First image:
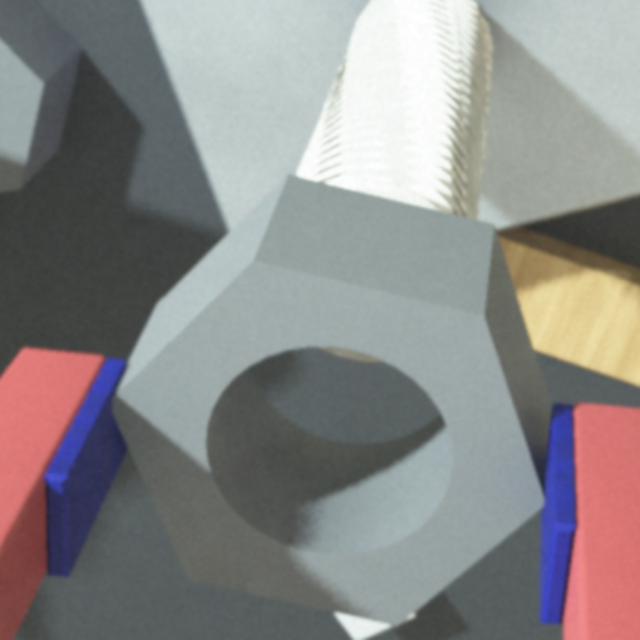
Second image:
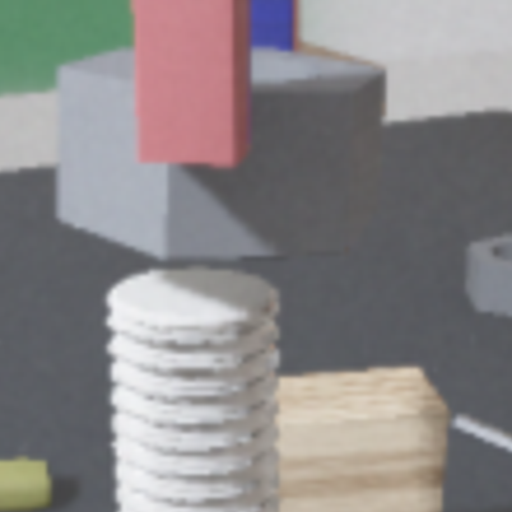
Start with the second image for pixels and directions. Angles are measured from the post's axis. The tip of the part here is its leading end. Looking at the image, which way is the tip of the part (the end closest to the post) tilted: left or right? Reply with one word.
left

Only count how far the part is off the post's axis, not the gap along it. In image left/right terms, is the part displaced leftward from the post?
No

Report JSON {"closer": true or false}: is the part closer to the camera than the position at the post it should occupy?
{"closer": true}

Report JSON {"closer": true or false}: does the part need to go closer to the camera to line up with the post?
{"closer": false}
